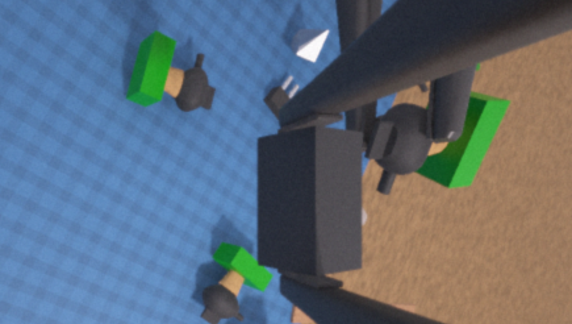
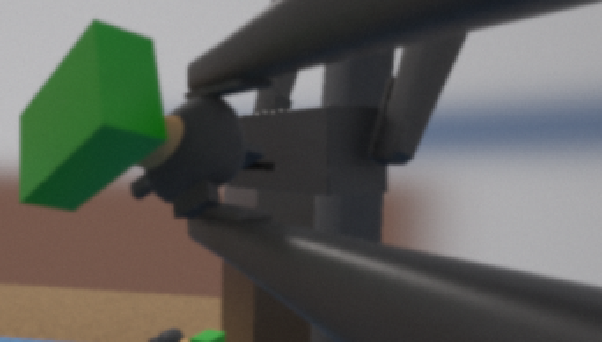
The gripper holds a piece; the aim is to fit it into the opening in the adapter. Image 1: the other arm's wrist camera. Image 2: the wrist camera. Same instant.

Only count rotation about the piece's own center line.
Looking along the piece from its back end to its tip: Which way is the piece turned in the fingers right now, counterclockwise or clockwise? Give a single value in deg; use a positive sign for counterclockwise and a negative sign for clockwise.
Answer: 26

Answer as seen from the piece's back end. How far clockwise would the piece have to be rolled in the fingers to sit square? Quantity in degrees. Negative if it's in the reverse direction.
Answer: 26
